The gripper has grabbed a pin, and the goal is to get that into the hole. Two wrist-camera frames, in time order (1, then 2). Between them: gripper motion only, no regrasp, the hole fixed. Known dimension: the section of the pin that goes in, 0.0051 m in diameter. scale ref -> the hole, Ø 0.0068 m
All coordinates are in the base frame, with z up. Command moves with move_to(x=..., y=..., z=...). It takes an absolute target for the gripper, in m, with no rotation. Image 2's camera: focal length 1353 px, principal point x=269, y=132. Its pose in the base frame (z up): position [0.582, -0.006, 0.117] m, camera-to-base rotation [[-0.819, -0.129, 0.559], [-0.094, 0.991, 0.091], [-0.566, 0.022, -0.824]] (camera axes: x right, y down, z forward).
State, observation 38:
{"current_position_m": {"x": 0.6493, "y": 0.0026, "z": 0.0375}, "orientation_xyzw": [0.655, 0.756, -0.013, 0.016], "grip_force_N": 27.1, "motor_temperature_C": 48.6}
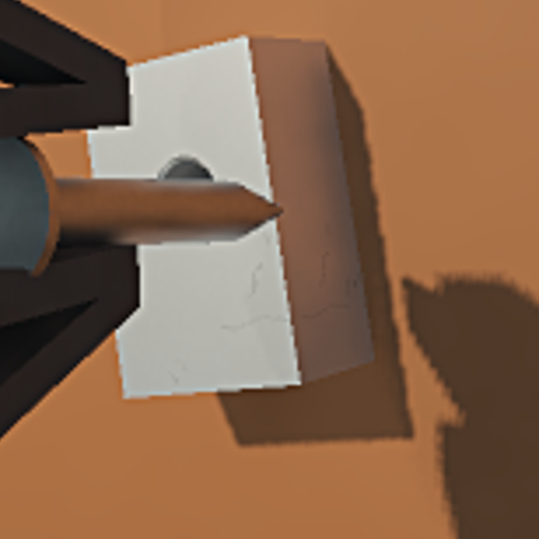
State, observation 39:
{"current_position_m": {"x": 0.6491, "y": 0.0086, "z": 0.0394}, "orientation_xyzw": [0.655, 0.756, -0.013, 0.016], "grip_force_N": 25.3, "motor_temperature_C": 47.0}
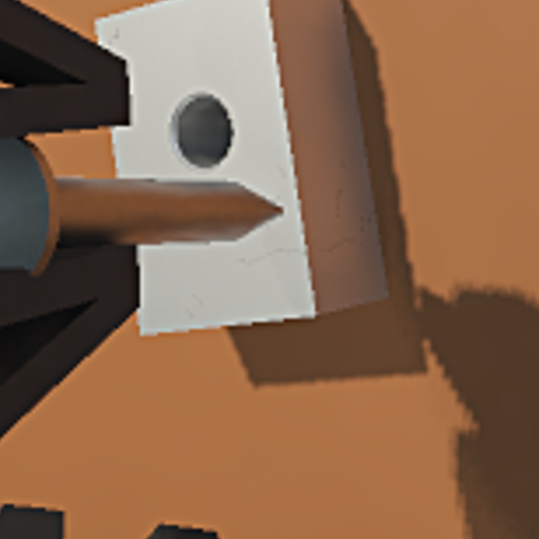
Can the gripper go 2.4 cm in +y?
move_to(x=0.6491, y=0.0326, z=0.0394)

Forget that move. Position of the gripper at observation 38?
{"x": 0.6493, "y": 0.0026, "z": 0.0375}

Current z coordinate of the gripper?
0.0394
